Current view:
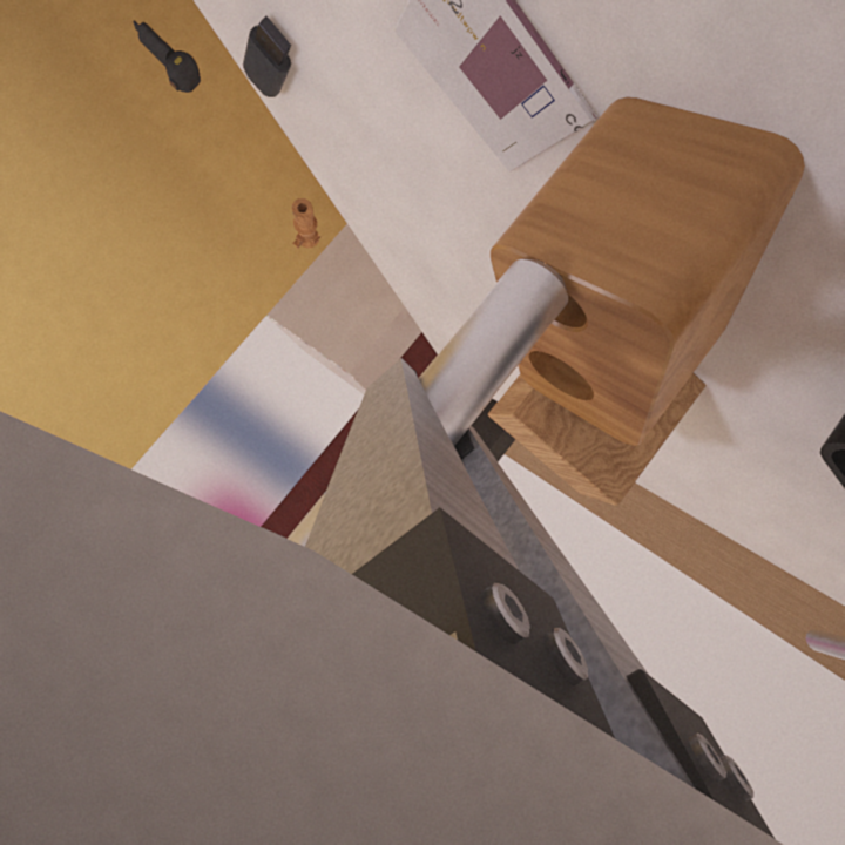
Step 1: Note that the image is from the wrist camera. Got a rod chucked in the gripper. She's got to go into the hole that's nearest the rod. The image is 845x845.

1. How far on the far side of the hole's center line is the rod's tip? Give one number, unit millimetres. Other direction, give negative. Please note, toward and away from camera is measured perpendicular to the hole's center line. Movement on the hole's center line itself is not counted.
-9
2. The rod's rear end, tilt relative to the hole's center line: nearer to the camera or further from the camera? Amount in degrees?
0.0 degrees
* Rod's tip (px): [544, 277]
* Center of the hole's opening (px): [553, 306]
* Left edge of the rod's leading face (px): [525, 262]
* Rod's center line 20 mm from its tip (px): [488, 347]
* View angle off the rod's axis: 63.5 degrees
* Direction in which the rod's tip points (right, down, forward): [0.63, -0.77, 0.11]
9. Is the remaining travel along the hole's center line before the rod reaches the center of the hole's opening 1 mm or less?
Yes
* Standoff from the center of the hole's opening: 0 mm
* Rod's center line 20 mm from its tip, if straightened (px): [488, 347]
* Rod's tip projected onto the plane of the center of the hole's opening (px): [545, 277]
